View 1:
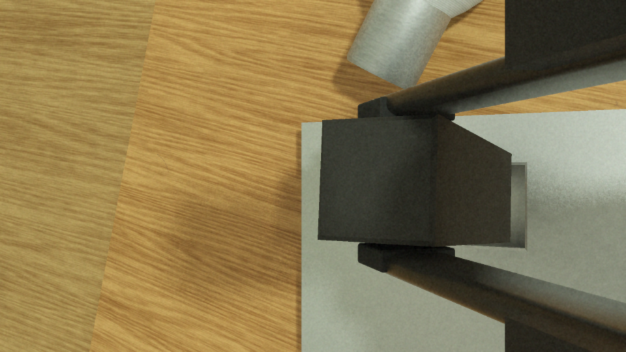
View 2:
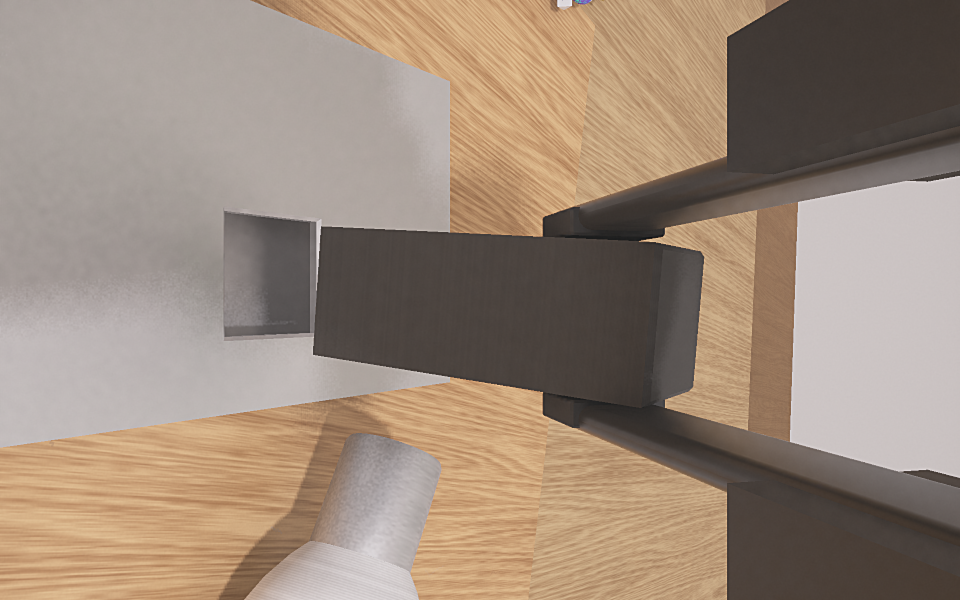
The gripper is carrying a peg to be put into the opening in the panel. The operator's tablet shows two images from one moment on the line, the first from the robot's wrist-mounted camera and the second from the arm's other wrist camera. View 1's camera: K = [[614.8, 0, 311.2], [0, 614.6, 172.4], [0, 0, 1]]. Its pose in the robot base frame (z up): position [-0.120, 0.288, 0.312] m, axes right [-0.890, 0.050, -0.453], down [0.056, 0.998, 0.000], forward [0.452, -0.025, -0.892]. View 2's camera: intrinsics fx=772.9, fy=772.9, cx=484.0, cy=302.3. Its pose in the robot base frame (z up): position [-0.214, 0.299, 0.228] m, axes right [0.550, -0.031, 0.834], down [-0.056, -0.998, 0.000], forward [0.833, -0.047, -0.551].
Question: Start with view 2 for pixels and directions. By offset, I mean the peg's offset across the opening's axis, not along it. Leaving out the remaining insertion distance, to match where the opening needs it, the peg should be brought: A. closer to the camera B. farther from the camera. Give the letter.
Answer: B
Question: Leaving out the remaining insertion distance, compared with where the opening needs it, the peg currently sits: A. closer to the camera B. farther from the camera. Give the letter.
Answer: A
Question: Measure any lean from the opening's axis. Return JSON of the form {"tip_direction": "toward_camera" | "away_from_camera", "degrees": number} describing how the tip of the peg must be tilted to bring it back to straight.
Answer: {"tip_direction": "away_from_camera", "degrees": 2}
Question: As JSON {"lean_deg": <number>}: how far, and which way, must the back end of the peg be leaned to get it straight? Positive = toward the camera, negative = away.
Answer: {"lean_deg": 2}
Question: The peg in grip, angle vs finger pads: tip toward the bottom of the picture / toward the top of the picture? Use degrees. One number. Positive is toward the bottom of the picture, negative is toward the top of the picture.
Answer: -5
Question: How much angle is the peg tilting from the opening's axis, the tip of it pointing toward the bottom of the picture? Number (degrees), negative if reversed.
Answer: -5
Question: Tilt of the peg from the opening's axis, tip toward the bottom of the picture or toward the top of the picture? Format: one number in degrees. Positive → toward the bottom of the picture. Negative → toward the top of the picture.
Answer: -5
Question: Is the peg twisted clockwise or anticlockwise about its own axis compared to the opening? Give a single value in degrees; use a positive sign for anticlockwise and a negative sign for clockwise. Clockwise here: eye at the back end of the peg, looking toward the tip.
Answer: 0
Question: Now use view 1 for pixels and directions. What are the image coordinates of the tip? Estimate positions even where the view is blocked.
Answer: (467, 197)
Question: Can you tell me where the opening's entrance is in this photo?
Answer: (481, 205)
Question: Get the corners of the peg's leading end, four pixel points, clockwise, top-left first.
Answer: (430, 158), (508, 157), (507, 238), (428, 234)
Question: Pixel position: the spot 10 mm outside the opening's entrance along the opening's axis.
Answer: (476, 206)
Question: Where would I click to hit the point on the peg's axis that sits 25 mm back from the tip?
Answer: (446, 193)
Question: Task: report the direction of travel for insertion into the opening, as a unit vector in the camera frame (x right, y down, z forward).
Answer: [0.45, 0.00, 0.89]
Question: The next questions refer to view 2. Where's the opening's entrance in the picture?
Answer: (275, 275)
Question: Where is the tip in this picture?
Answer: (355, 291)
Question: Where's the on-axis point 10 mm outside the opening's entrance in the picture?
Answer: (301, 275)
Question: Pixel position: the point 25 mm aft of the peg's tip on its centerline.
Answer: (437, 299)
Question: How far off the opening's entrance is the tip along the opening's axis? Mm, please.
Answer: 31 mm
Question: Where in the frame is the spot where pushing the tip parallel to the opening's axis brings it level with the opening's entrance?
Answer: (272, 292)
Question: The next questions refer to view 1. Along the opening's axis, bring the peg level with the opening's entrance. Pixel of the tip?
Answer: (485, 194)
